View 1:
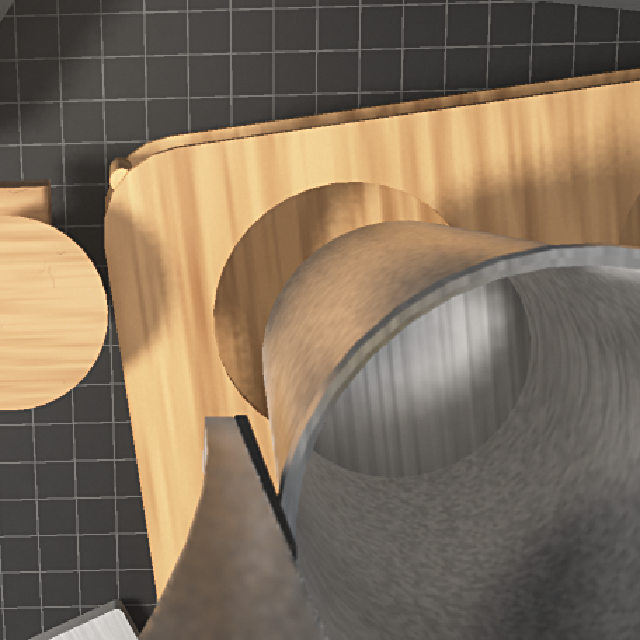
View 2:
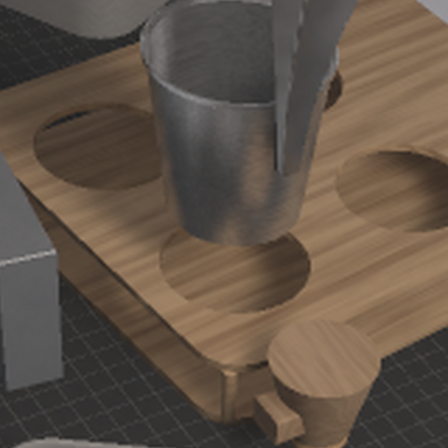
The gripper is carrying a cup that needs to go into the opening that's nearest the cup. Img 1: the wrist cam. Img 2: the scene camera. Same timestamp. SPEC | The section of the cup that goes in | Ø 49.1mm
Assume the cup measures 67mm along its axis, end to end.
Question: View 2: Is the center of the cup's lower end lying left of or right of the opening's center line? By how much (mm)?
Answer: Left, 1.5 mm

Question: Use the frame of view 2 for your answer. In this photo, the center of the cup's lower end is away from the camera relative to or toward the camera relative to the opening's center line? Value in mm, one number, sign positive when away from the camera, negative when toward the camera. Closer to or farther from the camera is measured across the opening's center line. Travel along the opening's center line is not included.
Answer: 2.0

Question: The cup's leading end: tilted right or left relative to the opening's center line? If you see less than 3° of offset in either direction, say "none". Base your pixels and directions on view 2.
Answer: none
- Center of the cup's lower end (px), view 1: (397, 353)
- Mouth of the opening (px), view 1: (347, 315)
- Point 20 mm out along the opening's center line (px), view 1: (373, 343)
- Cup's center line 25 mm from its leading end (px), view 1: (445, 402)
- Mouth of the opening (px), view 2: (235, 262)
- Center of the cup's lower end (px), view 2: (233, 202)
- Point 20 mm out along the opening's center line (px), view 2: (237, 220)
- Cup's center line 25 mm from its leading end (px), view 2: (236, 147)
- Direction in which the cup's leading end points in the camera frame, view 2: [-0.14, 0.67, 0.72]
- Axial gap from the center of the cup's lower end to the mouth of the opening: 26.9 mm
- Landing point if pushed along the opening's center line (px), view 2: (231, 258)
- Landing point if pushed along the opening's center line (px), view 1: (359, 313)
